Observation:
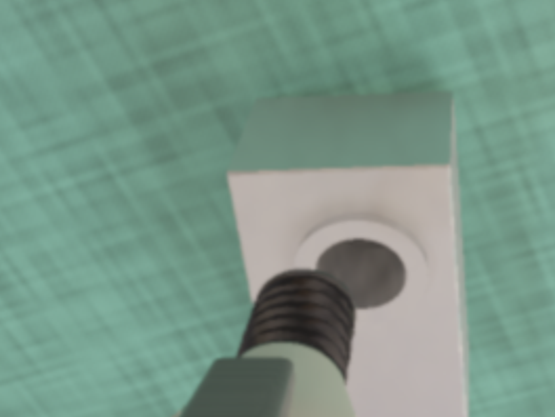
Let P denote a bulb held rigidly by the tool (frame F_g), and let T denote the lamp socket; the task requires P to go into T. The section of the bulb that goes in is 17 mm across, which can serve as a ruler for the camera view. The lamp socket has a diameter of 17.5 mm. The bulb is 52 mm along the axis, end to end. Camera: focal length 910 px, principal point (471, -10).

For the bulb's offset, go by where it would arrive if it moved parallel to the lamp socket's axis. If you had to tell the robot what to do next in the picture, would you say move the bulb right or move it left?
I'd say move it right.

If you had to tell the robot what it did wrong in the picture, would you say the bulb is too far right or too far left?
I'd say it's too far left.

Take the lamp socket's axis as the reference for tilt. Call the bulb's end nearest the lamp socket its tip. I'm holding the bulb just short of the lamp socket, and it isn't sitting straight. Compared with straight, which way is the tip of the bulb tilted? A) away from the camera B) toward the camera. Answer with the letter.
A

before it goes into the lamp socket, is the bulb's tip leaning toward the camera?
no

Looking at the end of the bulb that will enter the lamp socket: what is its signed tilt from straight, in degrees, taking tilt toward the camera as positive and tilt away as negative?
-4.1°

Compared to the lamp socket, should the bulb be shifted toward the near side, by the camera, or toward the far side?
Toward the far side, 11.7 mm.

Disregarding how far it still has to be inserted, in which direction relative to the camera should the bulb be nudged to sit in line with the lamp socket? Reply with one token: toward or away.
away
